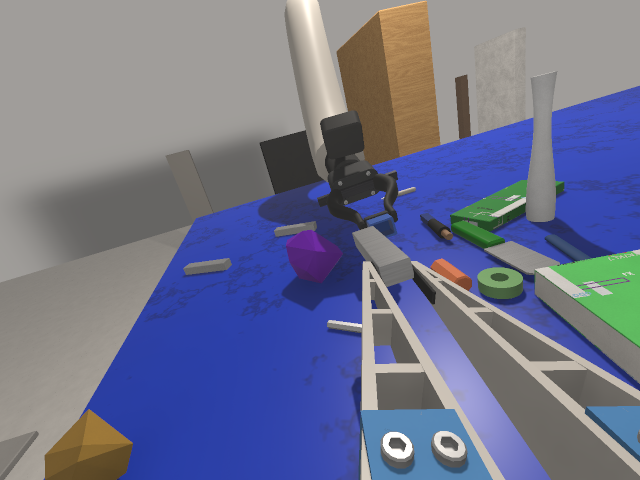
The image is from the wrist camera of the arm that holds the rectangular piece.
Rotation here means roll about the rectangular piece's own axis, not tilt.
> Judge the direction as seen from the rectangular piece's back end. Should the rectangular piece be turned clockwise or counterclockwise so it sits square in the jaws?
Clockwise
